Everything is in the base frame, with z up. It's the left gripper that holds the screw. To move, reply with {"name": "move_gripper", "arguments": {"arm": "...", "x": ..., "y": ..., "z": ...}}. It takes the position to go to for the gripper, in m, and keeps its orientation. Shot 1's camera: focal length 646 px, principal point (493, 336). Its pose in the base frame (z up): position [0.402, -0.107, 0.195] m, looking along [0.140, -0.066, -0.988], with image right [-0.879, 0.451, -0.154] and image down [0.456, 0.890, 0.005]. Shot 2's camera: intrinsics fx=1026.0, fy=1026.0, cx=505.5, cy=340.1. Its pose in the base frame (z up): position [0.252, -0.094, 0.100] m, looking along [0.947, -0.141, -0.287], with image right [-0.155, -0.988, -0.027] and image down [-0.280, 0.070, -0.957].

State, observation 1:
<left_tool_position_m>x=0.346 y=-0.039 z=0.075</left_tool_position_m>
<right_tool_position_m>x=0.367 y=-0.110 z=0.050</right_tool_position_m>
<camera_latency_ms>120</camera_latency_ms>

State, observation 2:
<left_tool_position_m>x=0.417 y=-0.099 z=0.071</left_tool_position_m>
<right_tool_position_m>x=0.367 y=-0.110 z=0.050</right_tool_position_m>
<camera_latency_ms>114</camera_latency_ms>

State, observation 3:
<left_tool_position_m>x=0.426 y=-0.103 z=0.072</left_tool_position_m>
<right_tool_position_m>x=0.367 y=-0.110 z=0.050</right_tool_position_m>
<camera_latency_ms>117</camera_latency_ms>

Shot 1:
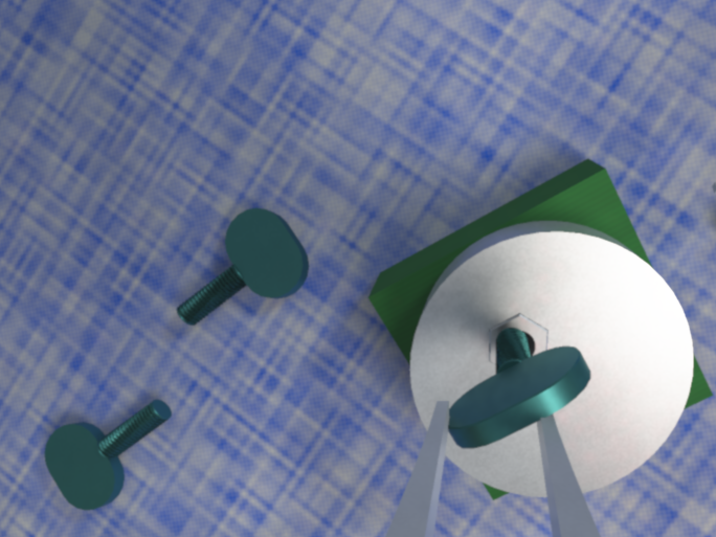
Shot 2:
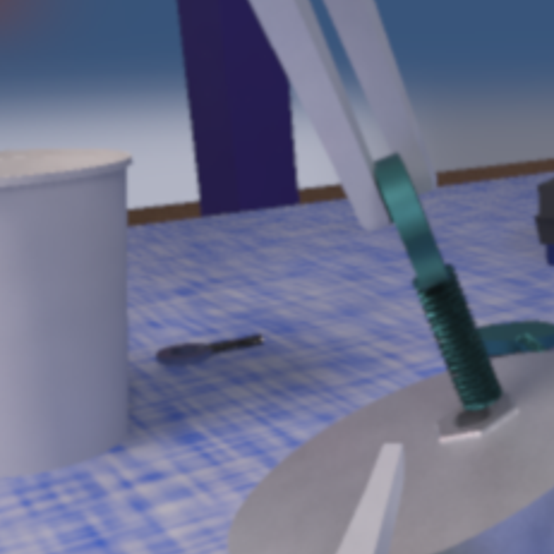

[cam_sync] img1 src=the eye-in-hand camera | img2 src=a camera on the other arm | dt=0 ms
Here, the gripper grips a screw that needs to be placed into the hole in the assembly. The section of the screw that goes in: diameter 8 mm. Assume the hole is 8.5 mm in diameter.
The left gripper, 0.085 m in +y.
{"name": "move_gripper", "arguments": {"arm": "left", "x": 0.426, "y": -0.018, "z": 0.072}}
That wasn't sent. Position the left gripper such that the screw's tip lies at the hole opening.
{"name": "move_gripper", "arguments": {"arm": "left", "x": 0.425, "y": -0.101, "z": 0.070}}
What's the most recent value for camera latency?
117 ms
